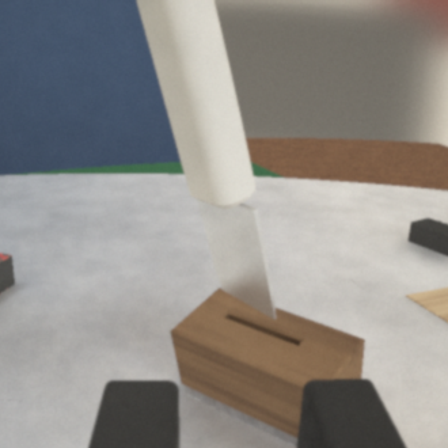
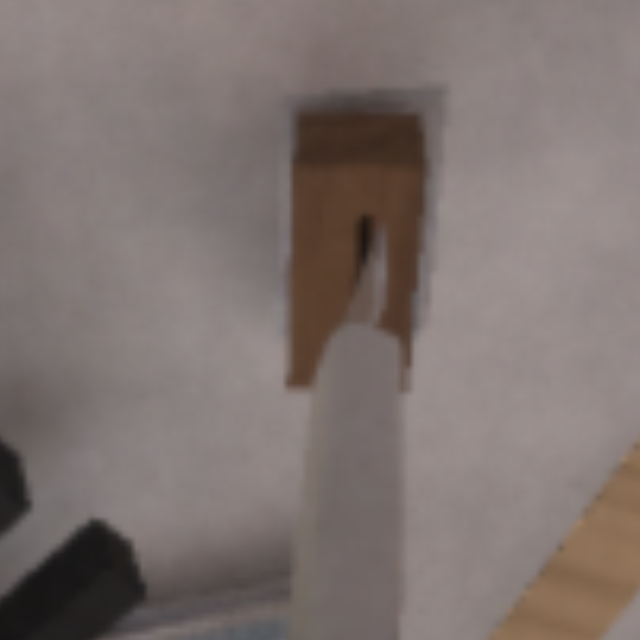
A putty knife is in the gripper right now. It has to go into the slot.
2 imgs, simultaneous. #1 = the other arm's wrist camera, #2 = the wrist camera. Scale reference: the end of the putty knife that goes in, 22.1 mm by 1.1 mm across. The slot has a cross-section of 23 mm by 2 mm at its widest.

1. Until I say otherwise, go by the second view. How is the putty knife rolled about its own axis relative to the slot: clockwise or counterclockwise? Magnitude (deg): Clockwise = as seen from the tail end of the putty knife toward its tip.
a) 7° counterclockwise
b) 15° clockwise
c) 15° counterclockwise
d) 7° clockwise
b
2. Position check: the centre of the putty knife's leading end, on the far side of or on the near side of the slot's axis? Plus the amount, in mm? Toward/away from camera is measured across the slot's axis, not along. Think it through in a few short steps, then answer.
The second view: tip at [362, 277], slot at [362, 274]
The first view: tip at [248, 303], slot at [261, 327]
Let g be the gap along the axis, d the offset away from the second view's camera, and s the offset to the right in the second view
s ≈ -0.1 mm
In the second view it looks 0.5 mm out along the axis: 0.51 g + 0.86 d = 0.5
In the first view it looks 6.4 mm out along the axis: 0.77 g - 0.34 d + 0.55 s = 6.4
Solving: g = 6.8 mm, d = -3.5 mm
Final answer: Near side, 3.5 mm
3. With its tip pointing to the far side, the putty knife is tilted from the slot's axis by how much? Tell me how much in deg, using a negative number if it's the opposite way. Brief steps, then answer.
If it were straight, the putty knife would be seen about 31° from end-on
It's seen about 26° from end-on
Its tail end leans 31 - 26 = 5° to the near side, so its tip points to the far side
Final answer: 5
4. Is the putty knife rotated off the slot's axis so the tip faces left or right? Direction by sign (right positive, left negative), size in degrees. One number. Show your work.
Tip at [362, 277]
50 mm back along its center line: [353, 433]
If it were straight, that would be at [366, 461]
The difference has a component of 12.5 px left
At about 7.16 px/mm, that's 12.5 / 7.16 = 1.7 mm
Its tail end leans asin(1.7 / 50) = 2° that way, so its tip points right
Final answer: 2
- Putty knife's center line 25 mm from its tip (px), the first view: [228, 218]
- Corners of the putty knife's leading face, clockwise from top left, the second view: [379, 224], [383, 225], [344, 328], [341, 327]
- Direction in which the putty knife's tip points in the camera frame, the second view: [0.02, -0.58, 0.82]
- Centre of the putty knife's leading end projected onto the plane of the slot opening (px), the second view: [361, 256]
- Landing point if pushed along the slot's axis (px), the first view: [249, 324]
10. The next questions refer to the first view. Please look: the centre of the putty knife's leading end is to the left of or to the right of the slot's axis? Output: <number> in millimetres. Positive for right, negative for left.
-3.0
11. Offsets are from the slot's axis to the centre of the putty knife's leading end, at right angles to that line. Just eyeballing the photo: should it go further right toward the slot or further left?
It should go further right.
